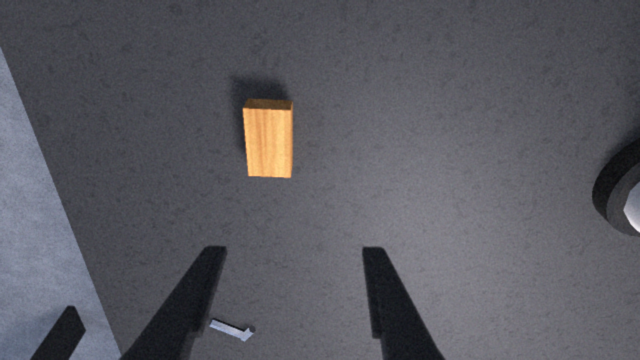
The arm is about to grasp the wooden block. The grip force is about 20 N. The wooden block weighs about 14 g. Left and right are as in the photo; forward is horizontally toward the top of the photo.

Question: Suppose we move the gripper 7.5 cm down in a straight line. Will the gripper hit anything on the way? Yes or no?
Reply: No
